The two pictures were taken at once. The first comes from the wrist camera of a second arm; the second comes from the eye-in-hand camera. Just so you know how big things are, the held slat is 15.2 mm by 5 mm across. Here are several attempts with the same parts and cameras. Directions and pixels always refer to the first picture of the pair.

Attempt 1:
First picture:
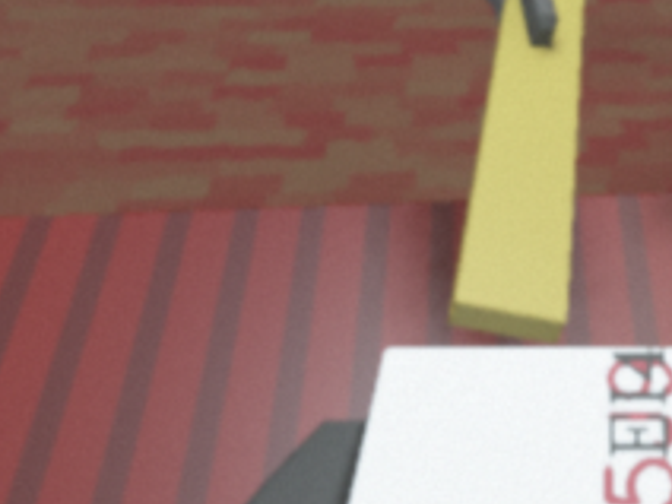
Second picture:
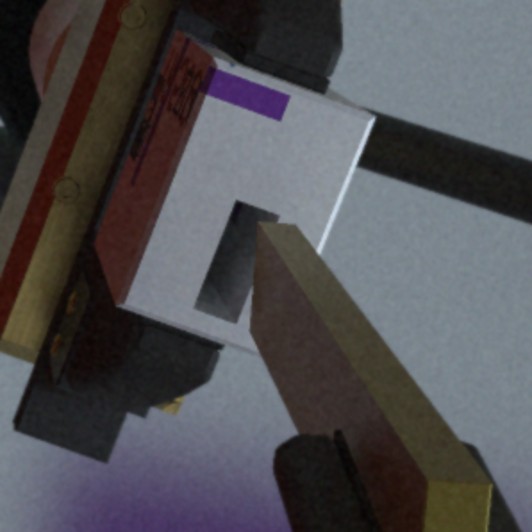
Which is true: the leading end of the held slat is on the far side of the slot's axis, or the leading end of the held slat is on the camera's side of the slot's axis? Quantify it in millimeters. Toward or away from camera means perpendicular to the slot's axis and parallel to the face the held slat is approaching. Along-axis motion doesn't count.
camera's side, 3.2 mm
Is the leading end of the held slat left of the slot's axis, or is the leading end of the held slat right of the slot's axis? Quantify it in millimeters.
right, 0.9 mm
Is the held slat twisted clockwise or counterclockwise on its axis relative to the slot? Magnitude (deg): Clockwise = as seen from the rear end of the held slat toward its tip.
counterclockwise, 17.0°

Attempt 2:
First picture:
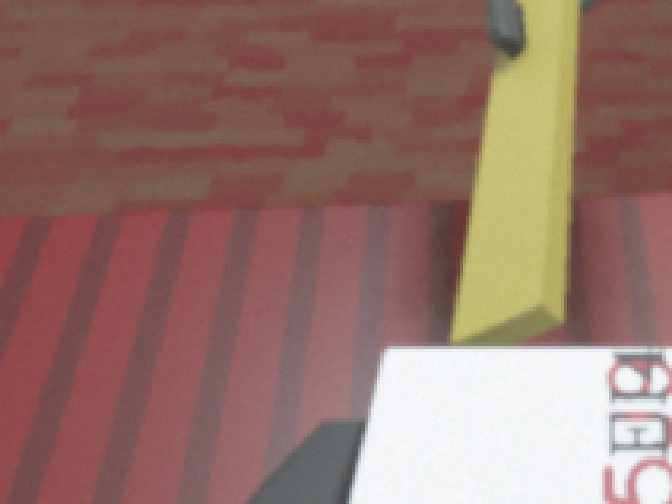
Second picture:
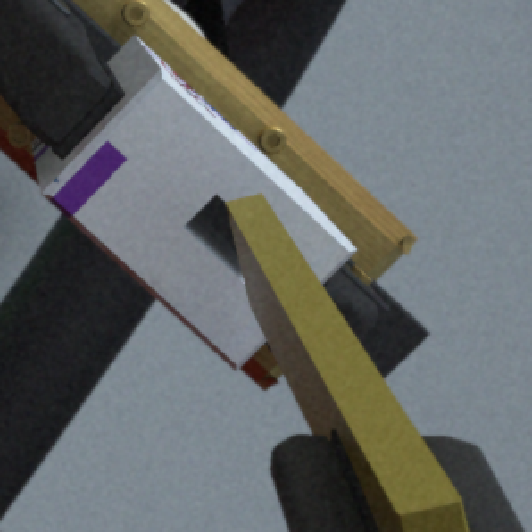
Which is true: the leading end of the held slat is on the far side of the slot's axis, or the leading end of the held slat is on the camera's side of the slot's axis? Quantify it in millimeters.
camera's side, 2.0 mm
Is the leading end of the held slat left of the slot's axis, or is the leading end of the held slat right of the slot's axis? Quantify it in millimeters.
right, 1.0 mm
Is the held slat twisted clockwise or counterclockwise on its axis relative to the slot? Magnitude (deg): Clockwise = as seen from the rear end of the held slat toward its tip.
clockwise, 32.7°

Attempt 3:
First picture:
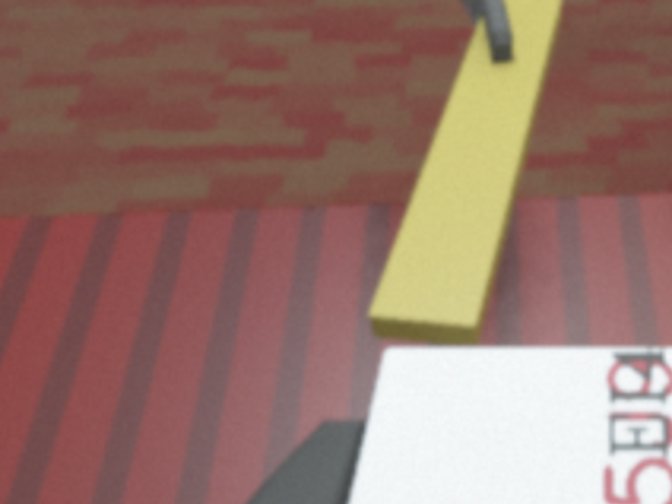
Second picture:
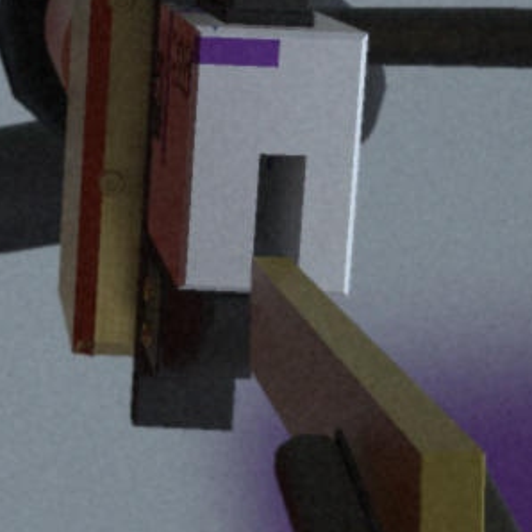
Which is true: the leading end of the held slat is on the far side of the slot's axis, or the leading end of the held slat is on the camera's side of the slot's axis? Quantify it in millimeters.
far side, 5.1 mm
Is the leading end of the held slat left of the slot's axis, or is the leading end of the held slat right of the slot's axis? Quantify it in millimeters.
left, 10.5 mm
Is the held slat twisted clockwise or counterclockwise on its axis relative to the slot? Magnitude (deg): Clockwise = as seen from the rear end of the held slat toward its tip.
counterclockwise, 2.0°

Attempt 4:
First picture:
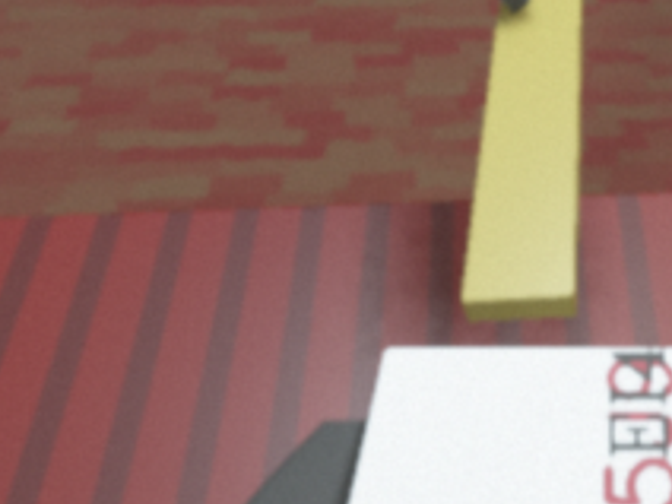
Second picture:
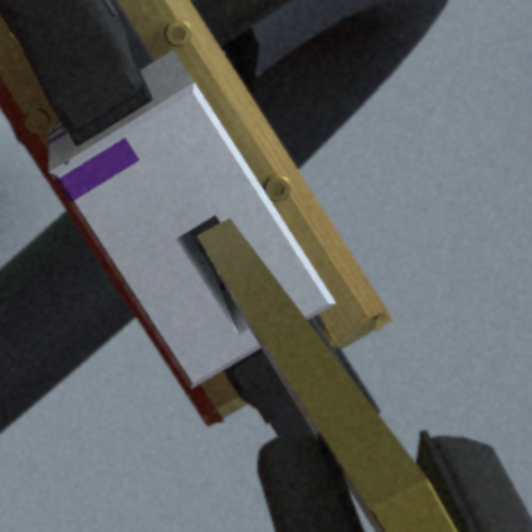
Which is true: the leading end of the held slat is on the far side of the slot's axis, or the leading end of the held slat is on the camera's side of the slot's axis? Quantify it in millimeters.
camera's side, 2.5 mm
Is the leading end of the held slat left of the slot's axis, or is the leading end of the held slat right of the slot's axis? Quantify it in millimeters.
right, 2.4 mm
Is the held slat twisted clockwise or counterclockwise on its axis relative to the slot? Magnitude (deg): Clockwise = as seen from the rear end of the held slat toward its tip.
clockwise, 3.3°

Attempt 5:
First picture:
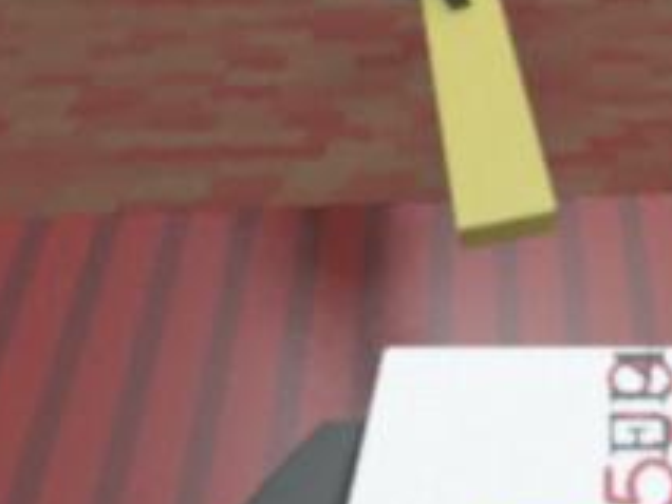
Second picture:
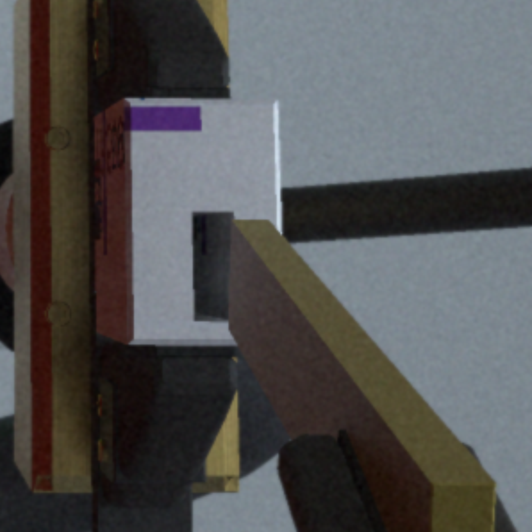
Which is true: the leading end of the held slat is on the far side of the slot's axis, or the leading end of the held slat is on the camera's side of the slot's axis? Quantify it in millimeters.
far side, 1.6 mm
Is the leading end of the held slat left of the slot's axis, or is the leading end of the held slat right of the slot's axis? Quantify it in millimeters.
left, 0.5 mm
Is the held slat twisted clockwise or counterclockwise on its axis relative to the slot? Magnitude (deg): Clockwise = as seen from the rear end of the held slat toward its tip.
0.0°
